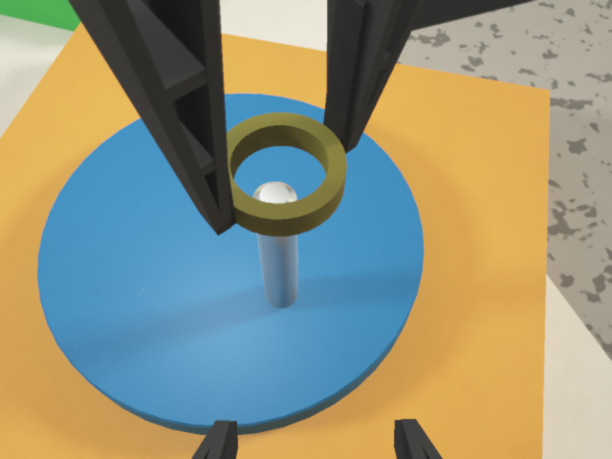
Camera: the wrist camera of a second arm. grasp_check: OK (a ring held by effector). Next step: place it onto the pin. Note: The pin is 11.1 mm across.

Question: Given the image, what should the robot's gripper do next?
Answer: It's lined up and straight, so push it straight on.
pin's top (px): [274, 194]
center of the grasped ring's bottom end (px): [280, 182]
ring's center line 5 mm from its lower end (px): [279, 169]
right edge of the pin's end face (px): [288, 194]
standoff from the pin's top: 0.64 cm
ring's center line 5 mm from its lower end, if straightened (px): [279, 169]
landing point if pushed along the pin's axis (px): [281, 197]
